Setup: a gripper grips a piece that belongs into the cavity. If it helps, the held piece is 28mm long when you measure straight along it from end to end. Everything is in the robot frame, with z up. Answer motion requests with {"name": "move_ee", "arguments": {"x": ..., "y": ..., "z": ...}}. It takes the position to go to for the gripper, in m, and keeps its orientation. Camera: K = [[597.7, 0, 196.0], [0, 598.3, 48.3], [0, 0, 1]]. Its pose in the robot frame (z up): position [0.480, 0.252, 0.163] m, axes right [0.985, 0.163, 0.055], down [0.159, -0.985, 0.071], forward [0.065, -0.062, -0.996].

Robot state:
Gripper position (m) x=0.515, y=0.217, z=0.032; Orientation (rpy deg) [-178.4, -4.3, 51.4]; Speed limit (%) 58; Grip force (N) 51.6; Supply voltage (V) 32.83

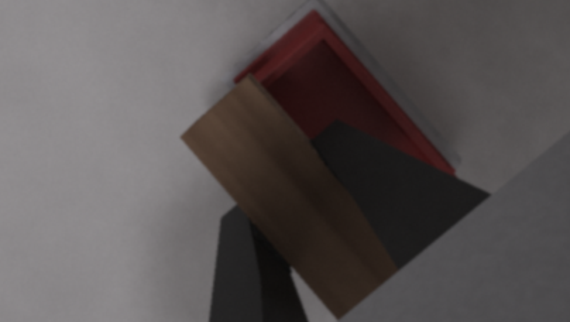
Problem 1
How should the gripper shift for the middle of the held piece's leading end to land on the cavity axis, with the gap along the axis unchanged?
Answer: {"name": "move_ee", "arguments": {"x": 0.532, "y": 0.227, "z": 0.033}}
